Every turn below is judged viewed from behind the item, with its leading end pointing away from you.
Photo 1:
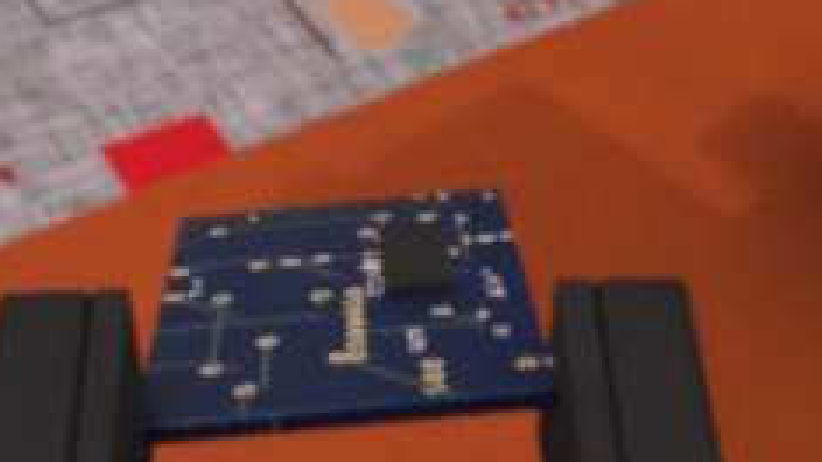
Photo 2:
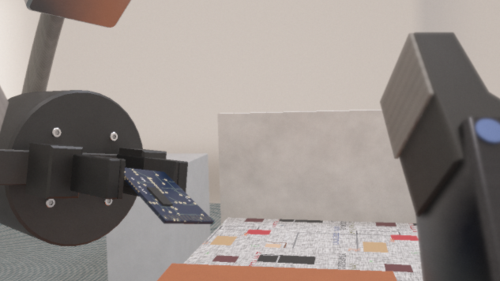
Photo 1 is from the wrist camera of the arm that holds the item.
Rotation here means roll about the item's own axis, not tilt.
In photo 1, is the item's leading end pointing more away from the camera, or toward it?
away

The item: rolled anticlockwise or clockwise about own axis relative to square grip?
anticlockwise

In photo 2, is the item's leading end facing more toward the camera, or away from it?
toward
